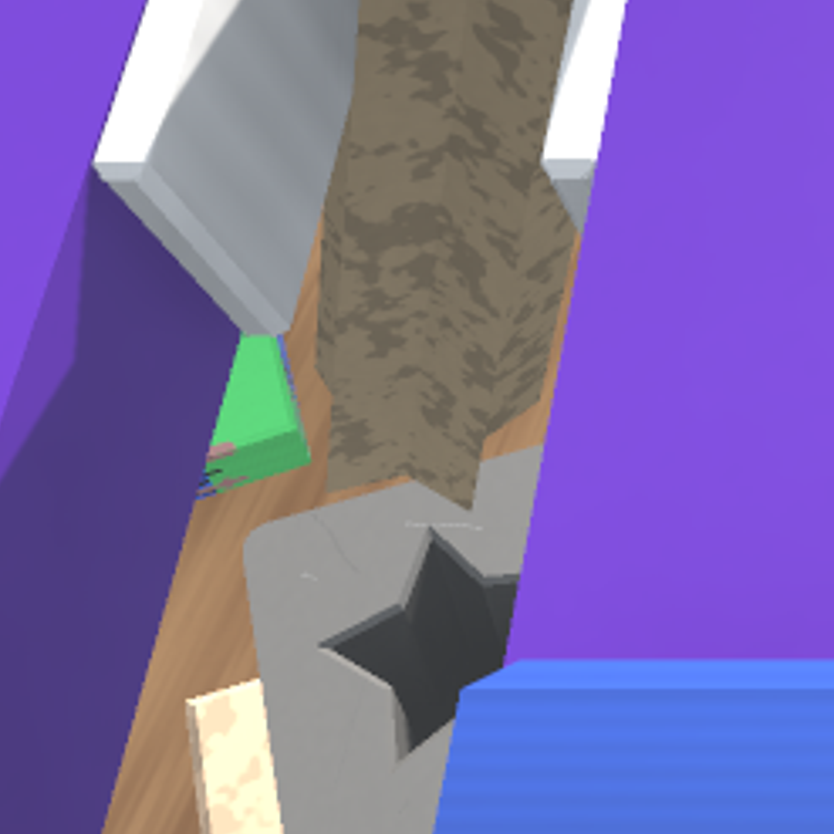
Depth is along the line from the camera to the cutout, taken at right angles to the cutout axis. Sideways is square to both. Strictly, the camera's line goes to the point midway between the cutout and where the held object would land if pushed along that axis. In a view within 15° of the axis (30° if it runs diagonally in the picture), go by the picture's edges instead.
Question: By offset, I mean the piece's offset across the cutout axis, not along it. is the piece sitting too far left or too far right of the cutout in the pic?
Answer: too far right
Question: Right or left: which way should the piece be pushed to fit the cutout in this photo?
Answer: It should be pushed to the left.
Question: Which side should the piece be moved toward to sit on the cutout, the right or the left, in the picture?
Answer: left
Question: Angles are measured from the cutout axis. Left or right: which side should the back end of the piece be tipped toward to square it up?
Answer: Left
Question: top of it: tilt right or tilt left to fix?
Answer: left
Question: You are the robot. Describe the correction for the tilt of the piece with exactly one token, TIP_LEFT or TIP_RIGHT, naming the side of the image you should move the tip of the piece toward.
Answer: TIP_RIGHT
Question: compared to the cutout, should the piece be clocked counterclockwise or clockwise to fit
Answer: counterclockwise
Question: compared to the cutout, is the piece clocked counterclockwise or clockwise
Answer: clockwise
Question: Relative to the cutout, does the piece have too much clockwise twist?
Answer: Yes.
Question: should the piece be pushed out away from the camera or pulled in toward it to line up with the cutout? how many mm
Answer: pulled in toward the camera, 0.7 mm
